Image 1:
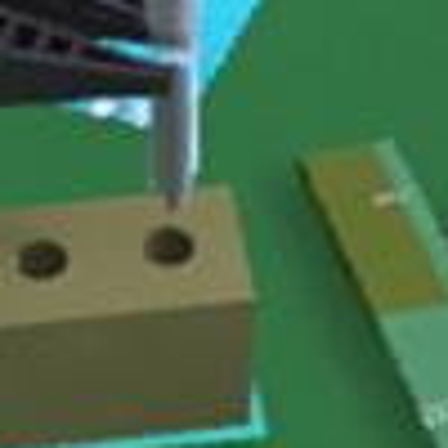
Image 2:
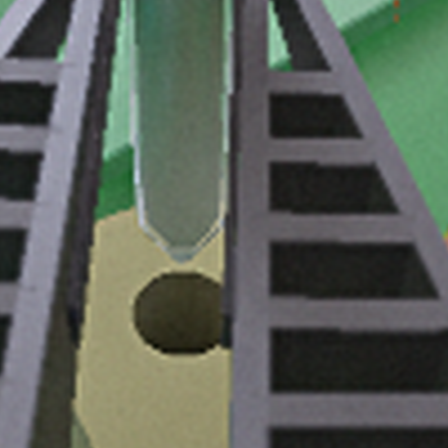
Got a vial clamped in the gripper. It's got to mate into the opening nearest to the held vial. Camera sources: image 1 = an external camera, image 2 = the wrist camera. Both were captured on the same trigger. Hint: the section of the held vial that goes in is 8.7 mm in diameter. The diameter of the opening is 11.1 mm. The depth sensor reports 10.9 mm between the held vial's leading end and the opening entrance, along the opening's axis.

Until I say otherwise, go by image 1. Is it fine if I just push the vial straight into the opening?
Yes. It's lined up and straight, so guide it straight in.
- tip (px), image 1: (171, 210)
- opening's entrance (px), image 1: (168, 246)
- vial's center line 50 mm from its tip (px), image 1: (172, 29)
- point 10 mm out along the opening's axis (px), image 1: (168, 213)
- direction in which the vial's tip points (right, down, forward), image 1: [0.04, 0.69, 0.72]
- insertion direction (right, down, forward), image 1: [0.04, 0.69, 0.72]
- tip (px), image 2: (182, 254)
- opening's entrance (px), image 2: (183, 313)
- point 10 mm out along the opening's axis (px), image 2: (182, 265)
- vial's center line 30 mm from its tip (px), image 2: (180, 66)
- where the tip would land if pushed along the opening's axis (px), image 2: (183, 306)
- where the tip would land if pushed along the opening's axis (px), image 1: (171, 247)
